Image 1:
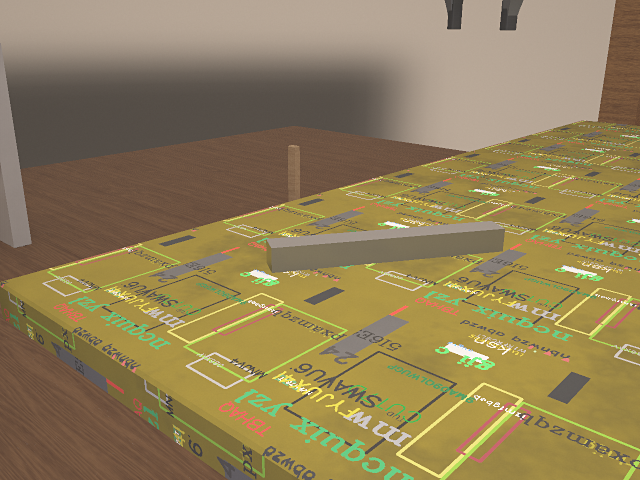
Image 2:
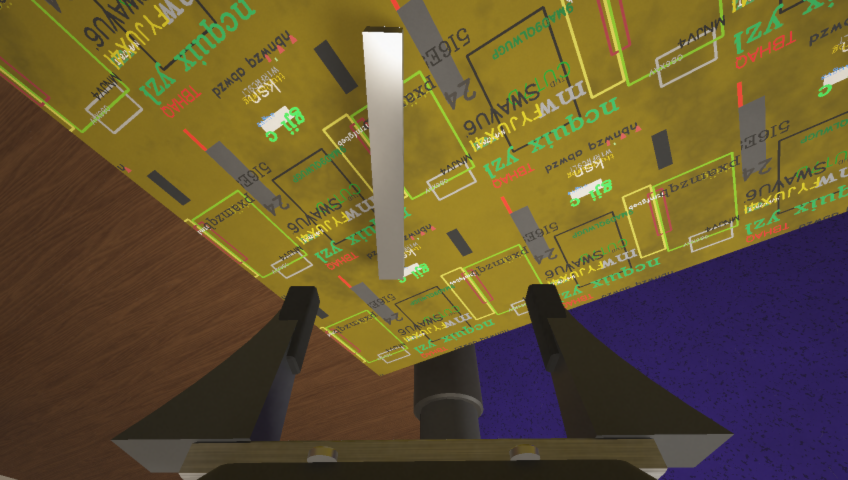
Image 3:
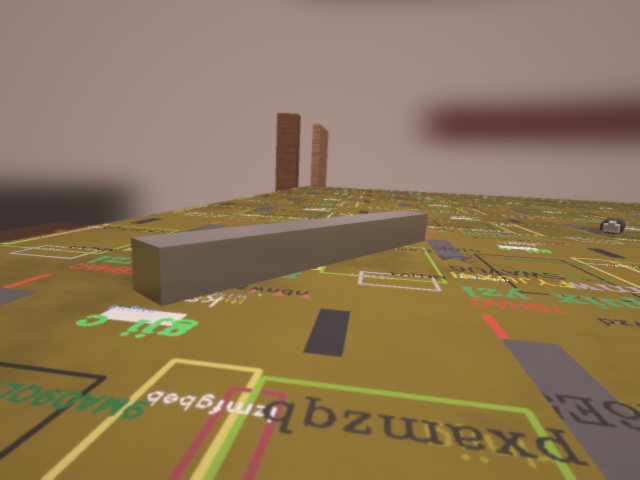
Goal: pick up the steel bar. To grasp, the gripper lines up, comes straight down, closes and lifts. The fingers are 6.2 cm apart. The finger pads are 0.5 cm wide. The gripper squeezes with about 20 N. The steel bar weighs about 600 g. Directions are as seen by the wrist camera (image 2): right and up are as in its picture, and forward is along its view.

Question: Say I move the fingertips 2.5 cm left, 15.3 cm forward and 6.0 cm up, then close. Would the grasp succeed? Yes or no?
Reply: Yes

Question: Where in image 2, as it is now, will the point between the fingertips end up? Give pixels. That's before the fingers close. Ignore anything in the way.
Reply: (388, 178)

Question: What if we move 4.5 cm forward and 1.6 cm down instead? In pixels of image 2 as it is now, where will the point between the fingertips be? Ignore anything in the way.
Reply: (423, 314)

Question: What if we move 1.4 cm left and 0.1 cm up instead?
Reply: (374, 291)

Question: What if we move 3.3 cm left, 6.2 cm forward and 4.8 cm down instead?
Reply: (351, 376)

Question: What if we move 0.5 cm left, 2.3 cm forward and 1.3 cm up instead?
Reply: (408, 247)
